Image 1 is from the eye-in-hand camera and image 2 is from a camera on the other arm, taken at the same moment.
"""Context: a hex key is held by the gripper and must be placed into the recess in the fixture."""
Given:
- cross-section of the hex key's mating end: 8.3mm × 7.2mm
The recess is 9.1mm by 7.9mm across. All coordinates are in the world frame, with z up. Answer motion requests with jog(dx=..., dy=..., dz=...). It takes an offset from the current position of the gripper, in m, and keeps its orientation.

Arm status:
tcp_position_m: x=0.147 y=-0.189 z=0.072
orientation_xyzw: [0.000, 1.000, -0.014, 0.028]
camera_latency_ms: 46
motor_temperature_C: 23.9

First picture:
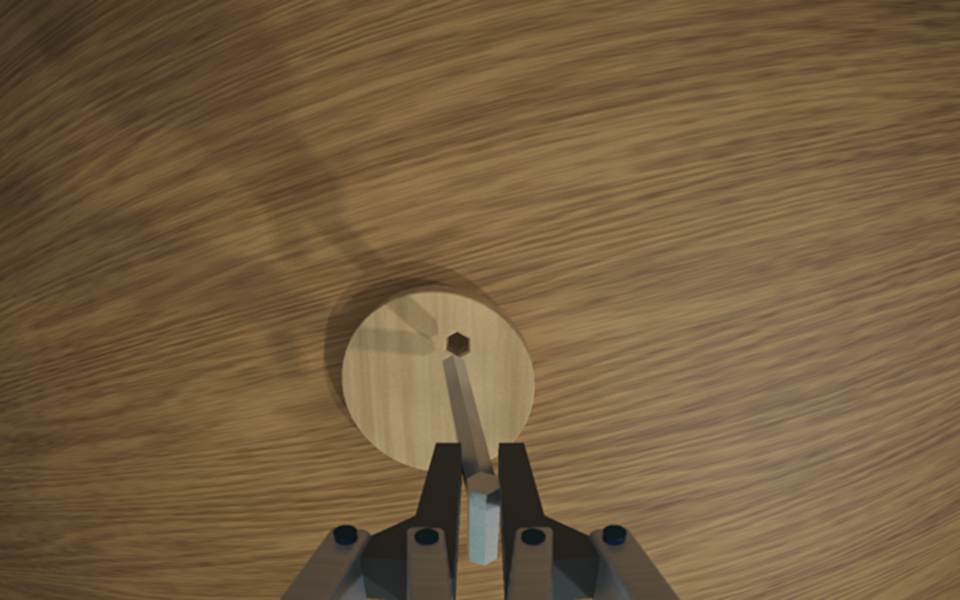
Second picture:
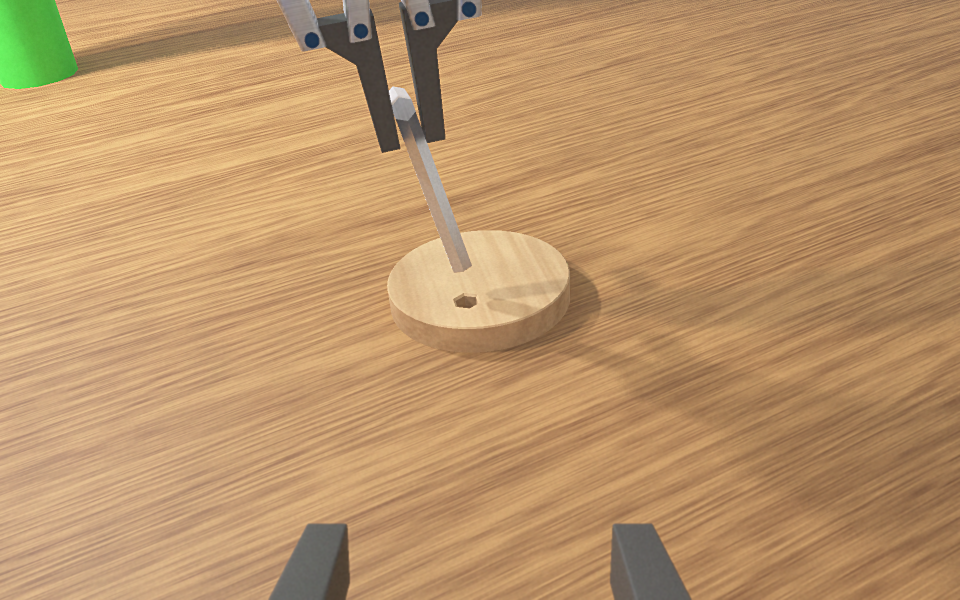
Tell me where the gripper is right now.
x=0.147 y=-0.189 z=0.072

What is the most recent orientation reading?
[0.000, 1.000, -0.014, 0.028]
